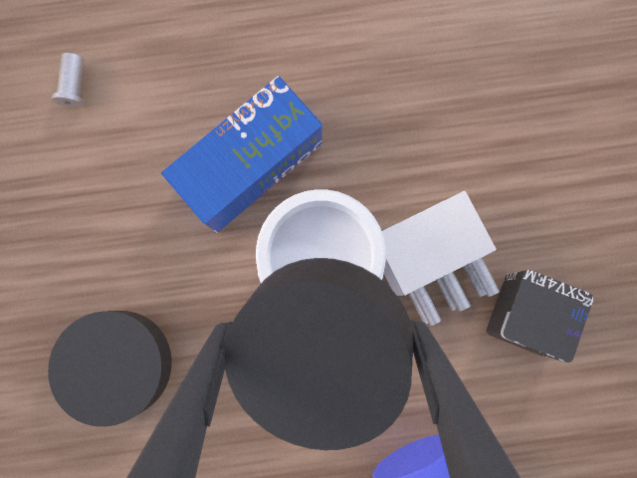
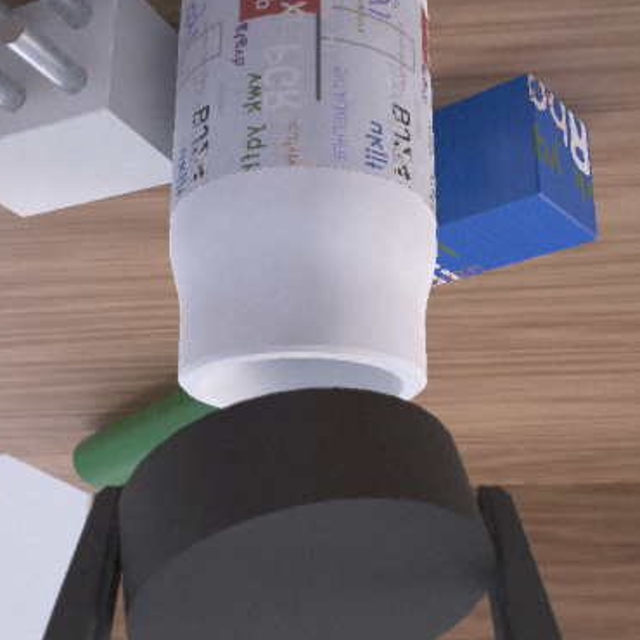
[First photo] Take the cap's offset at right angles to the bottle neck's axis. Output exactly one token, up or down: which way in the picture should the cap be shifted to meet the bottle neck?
up
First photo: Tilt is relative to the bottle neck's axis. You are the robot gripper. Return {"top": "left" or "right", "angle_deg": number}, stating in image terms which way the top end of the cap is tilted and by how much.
{"top": "left", "angle_deg": 11}
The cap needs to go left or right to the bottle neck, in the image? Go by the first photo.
Left
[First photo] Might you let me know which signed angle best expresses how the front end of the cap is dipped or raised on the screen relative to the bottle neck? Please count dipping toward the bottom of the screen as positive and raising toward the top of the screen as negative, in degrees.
-24°
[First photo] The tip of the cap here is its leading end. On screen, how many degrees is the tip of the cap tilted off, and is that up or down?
24°, up
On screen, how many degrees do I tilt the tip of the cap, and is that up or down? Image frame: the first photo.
24°, down
